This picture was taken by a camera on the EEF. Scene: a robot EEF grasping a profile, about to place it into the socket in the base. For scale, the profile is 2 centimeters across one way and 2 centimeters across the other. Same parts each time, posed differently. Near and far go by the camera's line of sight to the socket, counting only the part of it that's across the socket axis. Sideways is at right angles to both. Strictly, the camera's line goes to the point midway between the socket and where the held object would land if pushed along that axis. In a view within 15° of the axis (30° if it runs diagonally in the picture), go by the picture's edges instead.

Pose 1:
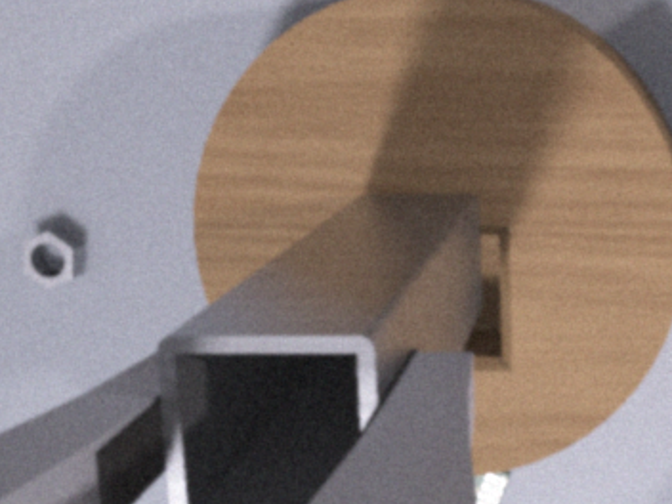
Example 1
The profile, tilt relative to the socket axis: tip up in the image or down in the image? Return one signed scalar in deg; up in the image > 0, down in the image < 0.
-1
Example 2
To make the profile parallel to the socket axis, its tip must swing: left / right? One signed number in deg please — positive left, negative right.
-5
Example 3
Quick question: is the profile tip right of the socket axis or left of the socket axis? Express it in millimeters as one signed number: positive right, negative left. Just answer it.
-2
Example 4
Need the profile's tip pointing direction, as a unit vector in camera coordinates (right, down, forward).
[0.00, -0.23, 0.97]

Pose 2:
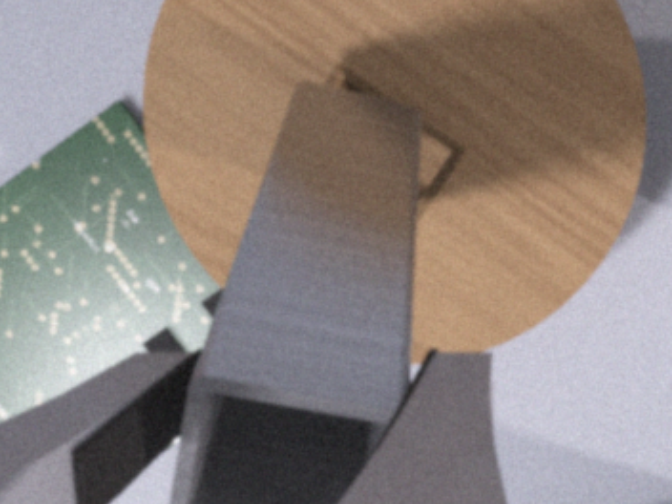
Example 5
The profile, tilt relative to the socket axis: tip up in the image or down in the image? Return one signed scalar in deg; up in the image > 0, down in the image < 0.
13
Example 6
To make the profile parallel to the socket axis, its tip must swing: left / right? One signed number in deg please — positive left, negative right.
-7
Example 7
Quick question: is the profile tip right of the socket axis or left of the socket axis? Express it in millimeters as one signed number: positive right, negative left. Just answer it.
0
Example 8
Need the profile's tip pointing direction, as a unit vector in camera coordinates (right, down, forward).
[-0.12, -0.44, 0.89]

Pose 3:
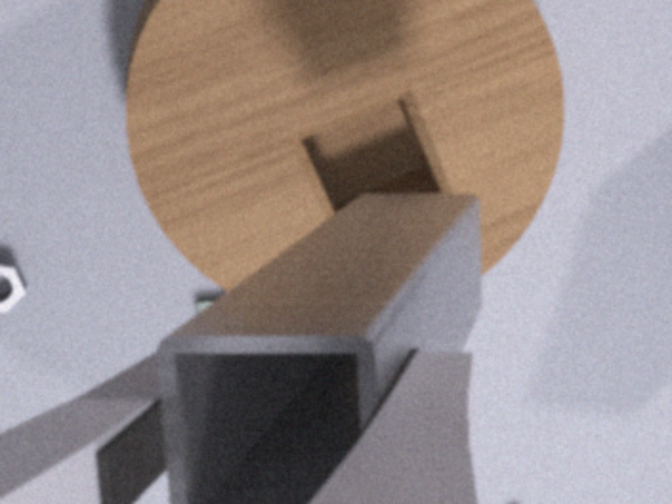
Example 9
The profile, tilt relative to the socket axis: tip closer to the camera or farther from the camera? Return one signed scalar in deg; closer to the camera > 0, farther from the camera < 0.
-18
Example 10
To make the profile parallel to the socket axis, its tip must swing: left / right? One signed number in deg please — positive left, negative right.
12
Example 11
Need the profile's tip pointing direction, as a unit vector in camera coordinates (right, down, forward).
[0.00, -0.23, 0.97]

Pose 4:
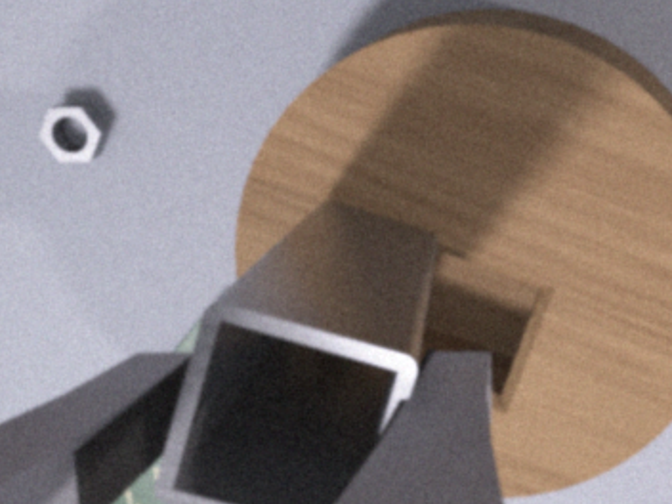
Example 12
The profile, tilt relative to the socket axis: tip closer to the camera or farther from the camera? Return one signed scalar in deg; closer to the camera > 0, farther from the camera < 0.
-12
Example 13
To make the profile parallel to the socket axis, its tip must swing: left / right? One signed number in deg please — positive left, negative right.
-3
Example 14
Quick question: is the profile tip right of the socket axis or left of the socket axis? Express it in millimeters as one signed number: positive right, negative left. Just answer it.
-18
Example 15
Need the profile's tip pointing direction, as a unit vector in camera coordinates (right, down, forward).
[-0.11, -0.18, 0.98]

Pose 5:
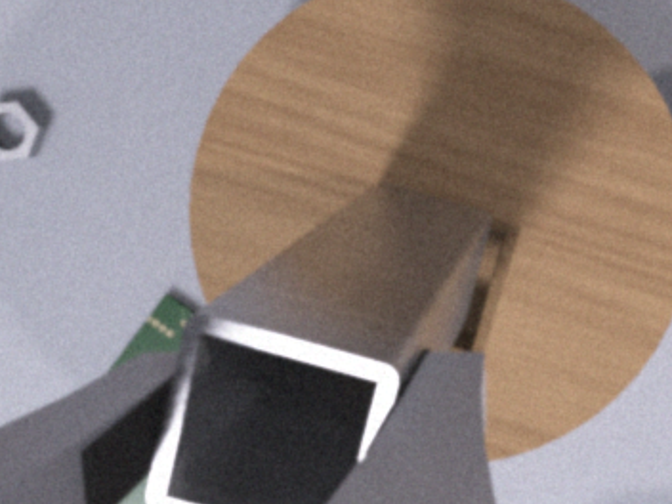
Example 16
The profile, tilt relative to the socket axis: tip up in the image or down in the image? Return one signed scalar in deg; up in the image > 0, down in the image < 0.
5
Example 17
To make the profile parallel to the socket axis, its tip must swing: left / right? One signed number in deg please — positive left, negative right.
4
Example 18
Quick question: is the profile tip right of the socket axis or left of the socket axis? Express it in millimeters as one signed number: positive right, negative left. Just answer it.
-1
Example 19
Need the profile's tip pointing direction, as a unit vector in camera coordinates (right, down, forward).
[0.00, -0.23, 0.97]

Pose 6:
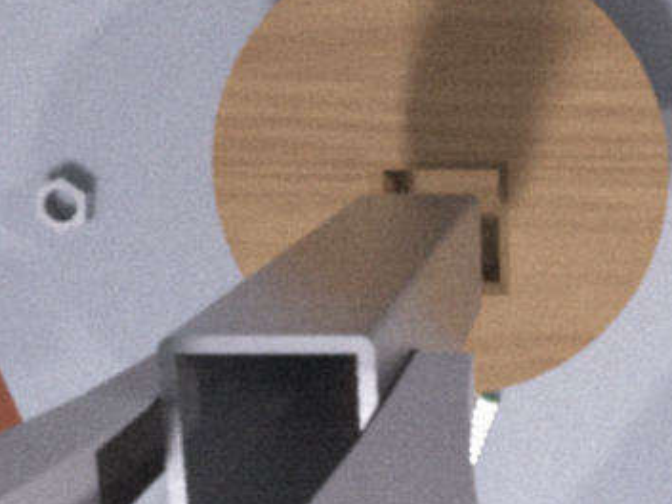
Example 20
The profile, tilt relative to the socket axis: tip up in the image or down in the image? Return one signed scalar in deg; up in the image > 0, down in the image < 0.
0
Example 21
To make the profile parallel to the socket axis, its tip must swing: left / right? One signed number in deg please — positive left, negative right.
0
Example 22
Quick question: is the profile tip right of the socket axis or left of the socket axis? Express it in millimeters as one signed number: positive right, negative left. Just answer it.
0
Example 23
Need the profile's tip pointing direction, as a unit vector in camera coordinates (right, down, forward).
[0.00, -0.23, 0.97]

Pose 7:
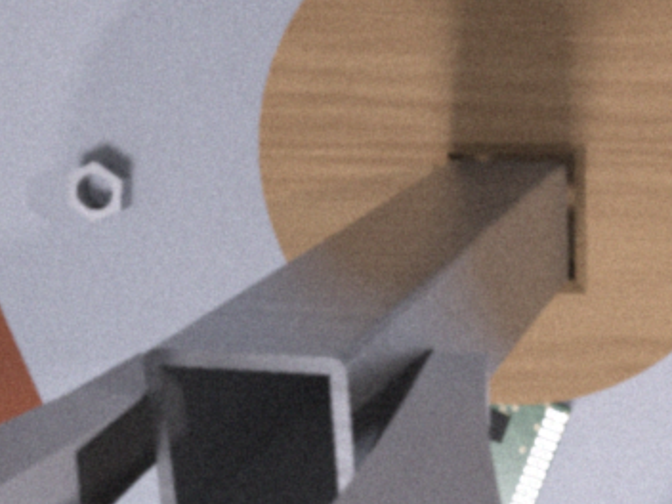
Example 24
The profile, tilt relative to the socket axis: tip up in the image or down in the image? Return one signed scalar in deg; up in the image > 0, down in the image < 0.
4
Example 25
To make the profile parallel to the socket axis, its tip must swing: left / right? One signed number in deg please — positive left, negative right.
8
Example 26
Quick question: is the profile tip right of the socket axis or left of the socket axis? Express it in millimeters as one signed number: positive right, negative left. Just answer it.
0
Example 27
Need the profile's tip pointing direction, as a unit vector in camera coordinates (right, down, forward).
[0.18, -0.29, 0.94]

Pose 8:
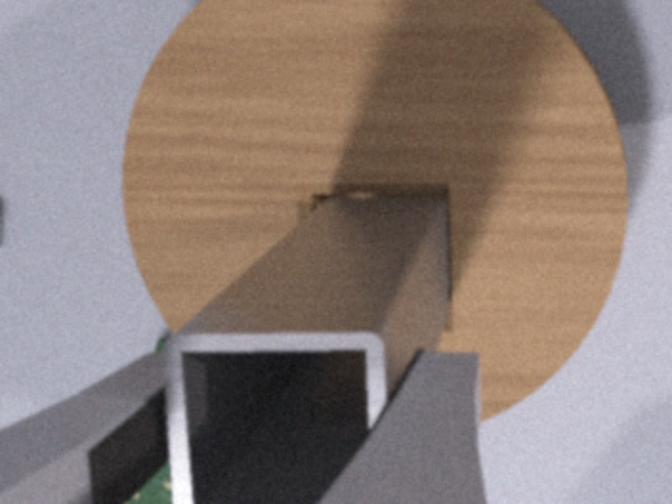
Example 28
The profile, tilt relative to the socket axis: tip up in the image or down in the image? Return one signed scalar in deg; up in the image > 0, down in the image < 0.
-1
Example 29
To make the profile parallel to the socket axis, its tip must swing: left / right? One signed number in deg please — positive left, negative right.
-4
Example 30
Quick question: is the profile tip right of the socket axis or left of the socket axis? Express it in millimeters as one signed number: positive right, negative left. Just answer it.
2
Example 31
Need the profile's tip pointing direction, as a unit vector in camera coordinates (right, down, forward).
[-0.07, -0.22, 0.97]
